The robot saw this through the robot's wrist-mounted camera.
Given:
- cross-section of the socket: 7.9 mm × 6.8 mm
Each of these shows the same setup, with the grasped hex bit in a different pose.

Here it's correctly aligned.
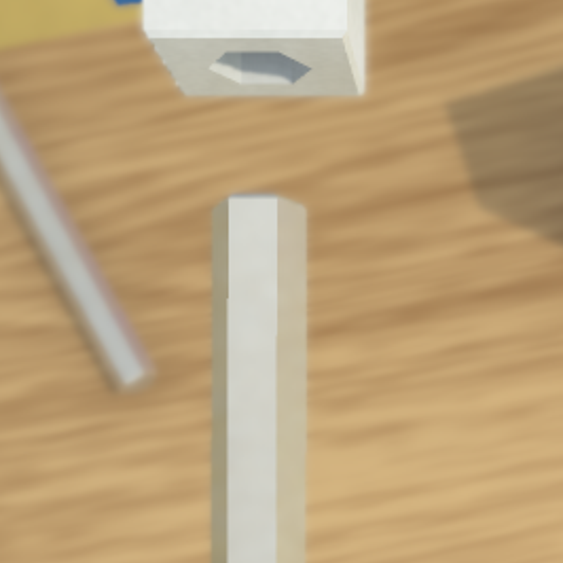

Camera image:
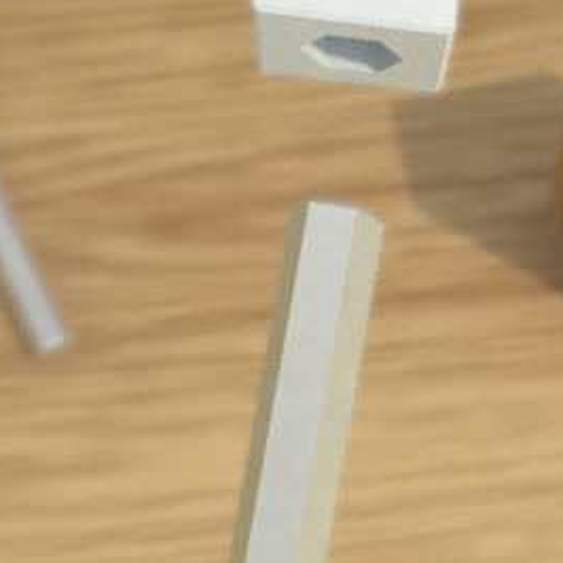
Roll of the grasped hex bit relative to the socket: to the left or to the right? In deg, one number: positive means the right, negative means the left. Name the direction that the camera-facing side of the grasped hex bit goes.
-7.4

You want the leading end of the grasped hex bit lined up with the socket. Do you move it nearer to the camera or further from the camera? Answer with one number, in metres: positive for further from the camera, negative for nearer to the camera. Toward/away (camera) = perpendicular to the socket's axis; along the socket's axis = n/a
0.000

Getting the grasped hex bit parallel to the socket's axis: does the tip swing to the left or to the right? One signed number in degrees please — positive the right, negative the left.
-5.5

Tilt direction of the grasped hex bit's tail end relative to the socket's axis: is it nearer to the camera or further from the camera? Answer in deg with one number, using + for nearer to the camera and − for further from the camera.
+0.1

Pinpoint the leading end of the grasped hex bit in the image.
[338, 211]

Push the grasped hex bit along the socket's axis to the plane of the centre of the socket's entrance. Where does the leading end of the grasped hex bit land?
[351, 54]

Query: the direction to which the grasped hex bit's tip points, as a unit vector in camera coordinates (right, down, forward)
[0.17, -0.98, 0.04]

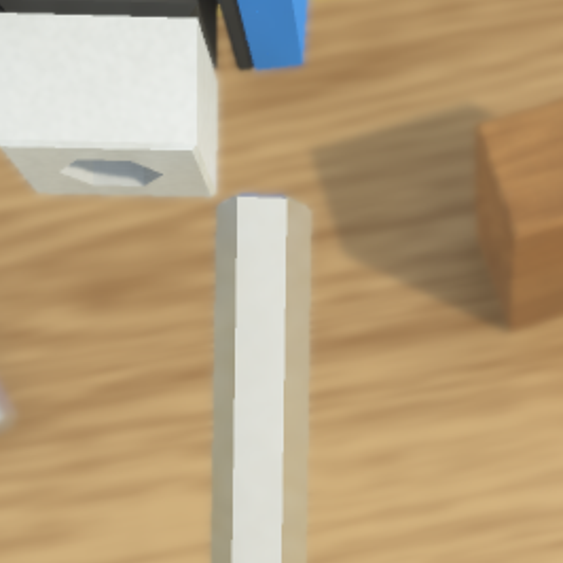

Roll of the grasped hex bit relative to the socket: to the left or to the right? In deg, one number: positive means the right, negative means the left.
+2.1

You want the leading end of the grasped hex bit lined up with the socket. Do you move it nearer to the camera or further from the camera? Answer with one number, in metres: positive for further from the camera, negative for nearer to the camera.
+0.005

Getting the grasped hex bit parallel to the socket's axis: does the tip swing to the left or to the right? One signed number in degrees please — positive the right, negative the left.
-0.6

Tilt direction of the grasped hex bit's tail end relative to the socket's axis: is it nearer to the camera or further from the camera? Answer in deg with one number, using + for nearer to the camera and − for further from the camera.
-0.4

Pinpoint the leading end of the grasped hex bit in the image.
[264, 202]

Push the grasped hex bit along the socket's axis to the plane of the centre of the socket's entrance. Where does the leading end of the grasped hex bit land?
[264, 164]

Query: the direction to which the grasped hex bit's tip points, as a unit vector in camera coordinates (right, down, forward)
[0.01, -1.00, 0.01]

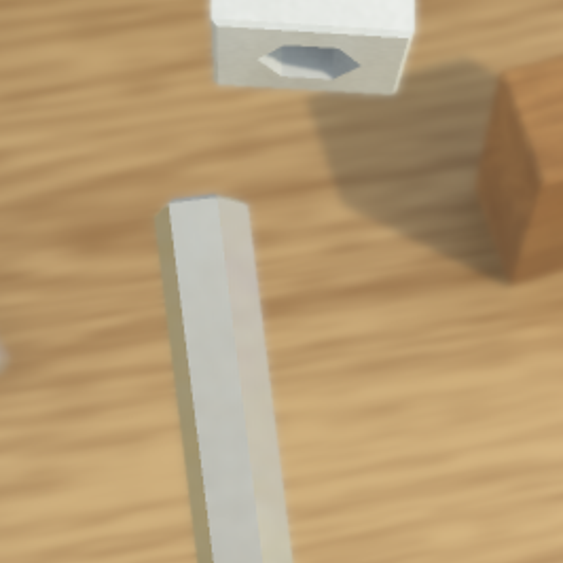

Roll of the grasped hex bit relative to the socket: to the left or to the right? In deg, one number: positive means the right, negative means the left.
-10.0

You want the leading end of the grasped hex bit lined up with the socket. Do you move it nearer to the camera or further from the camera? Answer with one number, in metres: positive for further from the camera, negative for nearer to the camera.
0.000

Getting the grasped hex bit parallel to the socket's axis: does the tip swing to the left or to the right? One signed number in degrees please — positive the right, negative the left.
+7.3

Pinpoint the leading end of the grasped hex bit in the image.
[200, 205]

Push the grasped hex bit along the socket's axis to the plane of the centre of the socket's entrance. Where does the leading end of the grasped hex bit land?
[200, 55]

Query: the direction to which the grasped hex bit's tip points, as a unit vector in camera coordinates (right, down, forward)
[-0.12, -0.99, 0.00]

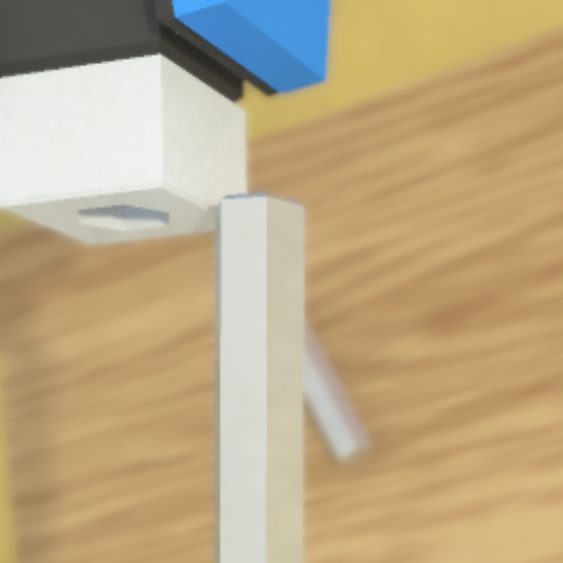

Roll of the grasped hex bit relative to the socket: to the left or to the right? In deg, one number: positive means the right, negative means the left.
+5.0

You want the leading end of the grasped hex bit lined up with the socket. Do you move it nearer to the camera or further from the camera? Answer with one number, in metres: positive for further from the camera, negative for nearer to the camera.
+0.006

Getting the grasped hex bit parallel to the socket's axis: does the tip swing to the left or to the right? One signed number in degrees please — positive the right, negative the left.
-1.6

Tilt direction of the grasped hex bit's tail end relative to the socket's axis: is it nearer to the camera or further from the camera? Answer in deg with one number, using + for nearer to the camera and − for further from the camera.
-0.5

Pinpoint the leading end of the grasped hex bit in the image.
[259, 203]

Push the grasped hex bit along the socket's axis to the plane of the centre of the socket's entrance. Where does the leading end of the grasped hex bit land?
[259, 199]

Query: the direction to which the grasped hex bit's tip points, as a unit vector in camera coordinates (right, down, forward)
[0.00, -1.00, 0.02]

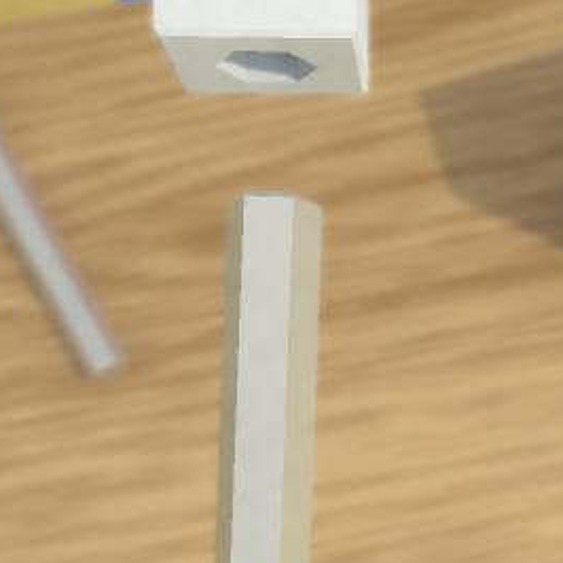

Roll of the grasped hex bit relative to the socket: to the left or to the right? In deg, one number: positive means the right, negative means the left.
-1.9

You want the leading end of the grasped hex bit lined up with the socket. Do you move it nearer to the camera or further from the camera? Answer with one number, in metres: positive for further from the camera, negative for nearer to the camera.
+0.002

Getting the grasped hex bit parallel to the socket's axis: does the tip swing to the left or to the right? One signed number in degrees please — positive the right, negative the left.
-2.0

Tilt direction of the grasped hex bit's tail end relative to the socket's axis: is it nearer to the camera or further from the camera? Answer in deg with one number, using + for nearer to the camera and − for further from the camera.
-1.0

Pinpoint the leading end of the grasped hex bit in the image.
[275, 201]

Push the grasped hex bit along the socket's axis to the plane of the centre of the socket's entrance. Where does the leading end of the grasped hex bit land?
[275, 58]

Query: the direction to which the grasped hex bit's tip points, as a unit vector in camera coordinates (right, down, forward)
[0.04, -1.00, -0.01]

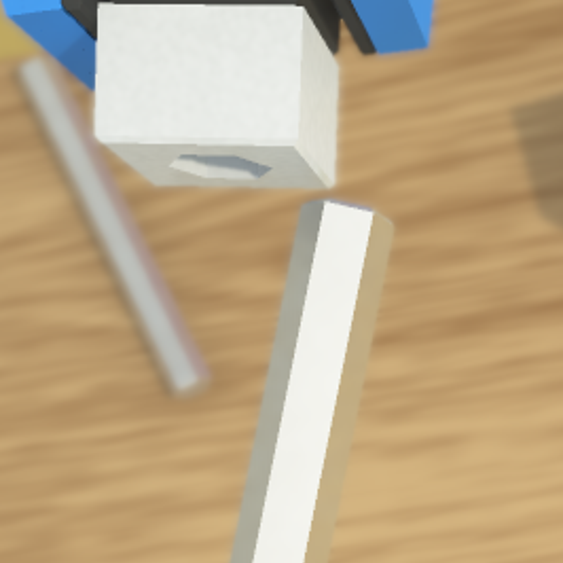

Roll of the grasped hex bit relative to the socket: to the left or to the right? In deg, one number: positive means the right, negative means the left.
+11.8

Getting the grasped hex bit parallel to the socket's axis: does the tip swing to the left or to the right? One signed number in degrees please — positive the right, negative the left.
-9.3

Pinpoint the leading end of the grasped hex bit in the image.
[349, 210]

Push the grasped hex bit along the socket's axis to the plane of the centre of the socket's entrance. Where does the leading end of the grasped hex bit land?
[350, 176]

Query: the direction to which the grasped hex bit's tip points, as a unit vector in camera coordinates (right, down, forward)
[0.20, -0.98, -0.01]

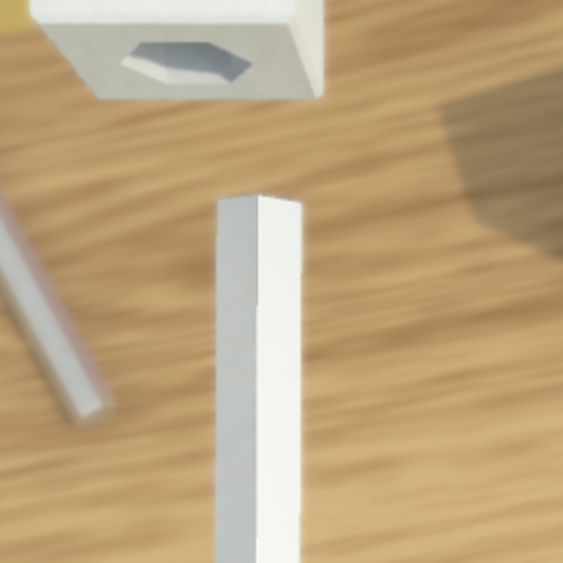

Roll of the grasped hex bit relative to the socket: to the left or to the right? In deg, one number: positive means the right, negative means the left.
-23.0

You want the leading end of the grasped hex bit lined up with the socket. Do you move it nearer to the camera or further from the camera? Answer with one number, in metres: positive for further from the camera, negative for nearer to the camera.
-0.026

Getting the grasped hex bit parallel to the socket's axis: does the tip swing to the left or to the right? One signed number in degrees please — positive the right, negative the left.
-0.1

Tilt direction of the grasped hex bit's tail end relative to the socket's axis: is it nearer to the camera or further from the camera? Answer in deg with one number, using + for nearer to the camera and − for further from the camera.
-0.7

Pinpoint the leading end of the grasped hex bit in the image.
[260, 202]

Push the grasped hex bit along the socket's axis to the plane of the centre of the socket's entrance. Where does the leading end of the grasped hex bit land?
[260, 185]

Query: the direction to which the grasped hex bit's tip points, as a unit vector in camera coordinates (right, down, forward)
[0.00, -1.00, 0.01]
